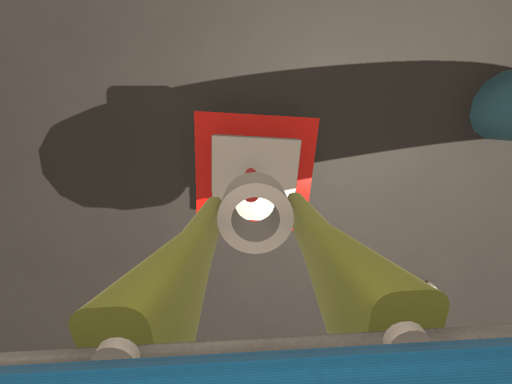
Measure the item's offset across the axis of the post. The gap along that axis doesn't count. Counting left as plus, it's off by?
-1.9 mm
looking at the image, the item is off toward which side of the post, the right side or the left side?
the right side
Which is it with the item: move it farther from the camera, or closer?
Move it closer to the camera, 1.2 mm.
